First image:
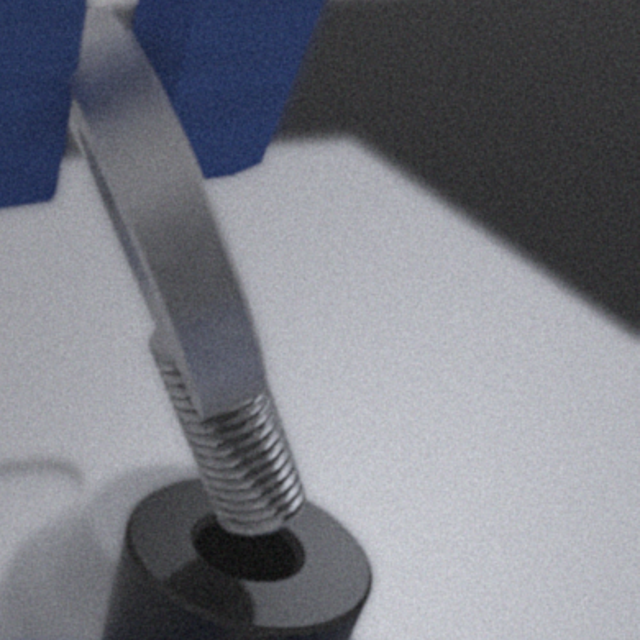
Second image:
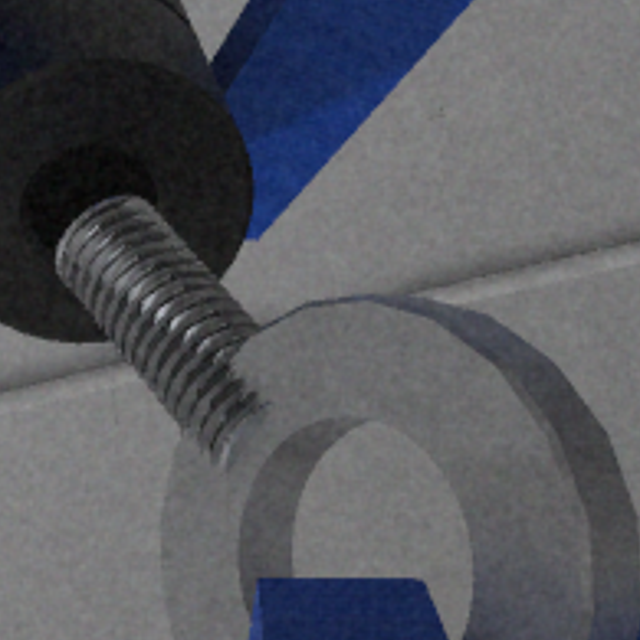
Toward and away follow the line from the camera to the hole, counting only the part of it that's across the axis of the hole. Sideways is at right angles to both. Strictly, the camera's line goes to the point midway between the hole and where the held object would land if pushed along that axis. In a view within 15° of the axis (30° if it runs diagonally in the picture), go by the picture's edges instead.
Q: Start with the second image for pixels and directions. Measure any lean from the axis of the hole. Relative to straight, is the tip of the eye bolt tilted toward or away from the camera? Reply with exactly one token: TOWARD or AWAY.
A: TOWARD
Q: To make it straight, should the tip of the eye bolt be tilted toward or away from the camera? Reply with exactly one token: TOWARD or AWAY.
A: AWAY
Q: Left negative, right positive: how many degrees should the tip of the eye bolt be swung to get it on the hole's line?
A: 19°
